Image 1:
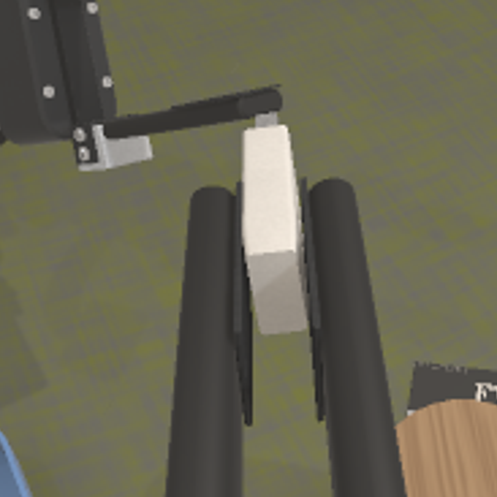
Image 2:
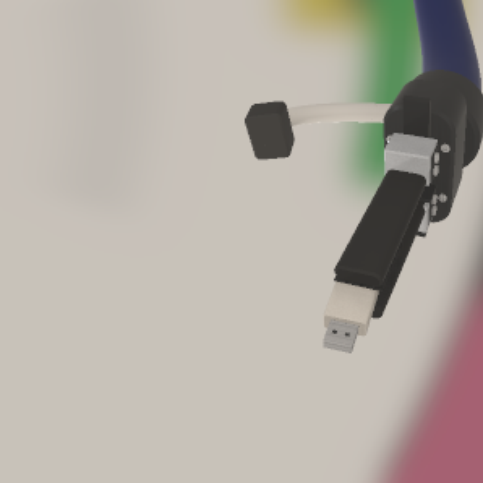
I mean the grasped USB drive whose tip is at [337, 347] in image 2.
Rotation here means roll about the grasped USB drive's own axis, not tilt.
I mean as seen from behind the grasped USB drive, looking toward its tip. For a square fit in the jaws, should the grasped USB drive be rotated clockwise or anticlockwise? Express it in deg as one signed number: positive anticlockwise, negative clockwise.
-4
